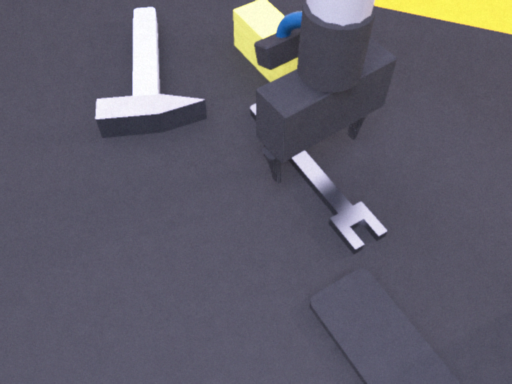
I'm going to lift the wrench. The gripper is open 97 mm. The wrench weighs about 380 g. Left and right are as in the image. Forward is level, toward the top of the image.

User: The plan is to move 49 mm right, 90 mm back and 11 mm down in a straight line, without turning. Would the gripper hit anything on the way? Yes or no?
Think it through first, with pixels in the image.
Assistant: Path of the gripper's tip: [315, 157] to [371, 237]
Height above the table: 31 mm to 21 mm
Nothing is in the way.
Answer: No
